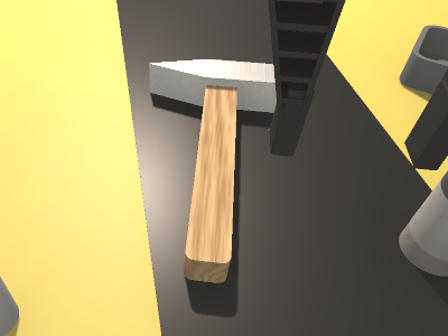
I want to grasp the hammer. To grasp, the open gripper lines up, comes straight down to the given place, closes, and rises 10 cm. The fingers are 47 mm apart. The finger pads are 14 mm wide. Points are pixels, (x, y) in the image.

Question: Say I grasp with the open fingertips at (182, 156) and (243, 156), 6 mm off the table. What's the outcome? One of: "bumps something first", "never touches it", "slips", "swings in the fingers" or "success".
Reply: swings in the fingers
